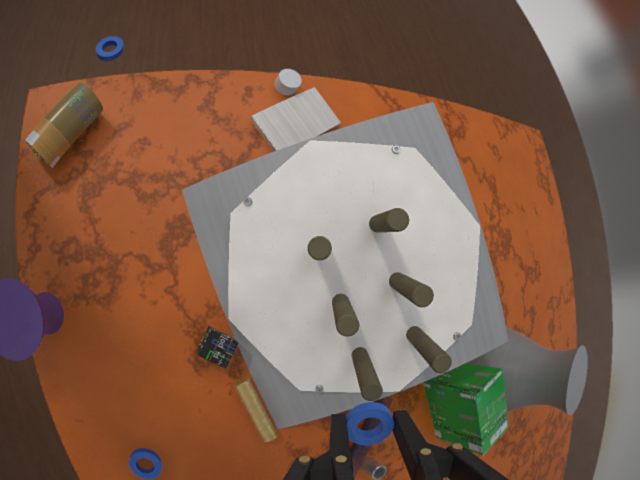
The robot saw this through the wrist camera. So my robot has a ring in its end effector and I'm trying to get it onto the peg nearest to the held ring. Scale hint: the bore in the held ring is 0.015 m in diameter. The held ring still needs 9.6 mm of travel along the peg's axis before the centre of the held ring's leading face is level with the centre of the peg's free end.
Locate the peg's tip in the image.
(372, 392)

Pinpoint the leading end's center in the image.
(368, 420)

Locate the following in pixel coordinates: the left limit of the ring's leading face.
(345, 426)

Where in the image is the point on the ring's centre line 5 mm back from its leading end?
(369, 425)

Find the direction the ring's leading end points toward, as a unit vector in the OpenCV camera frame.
[-0.01, -0.06, 1.00]

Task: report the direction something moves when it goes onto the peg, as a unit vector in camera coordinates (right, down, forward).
[0.00, -0.02, 1.00]

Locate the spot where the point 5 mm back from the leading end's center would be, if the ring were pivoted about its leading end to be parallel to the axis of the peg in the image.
(369, 425)

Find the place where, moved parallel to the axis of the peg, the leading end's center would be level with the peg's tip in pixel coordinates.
(365, 411)

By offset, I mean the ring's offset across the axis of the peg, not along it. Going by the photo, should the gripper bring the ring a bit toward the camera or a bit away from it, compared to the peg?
A bit toward the camera, 12 mm.

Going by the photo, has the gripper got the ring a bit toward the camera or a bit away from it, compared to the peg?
A bit away from the camera, 12 mm.

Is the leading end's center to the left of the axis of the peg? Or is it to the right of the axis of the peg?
Left

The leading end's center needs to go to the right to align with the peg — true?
Yes

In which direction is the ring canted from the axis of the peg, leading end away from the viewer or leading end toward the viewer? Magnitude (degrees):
Toward, 3°

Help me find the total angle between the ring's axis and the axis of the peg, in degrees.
3°
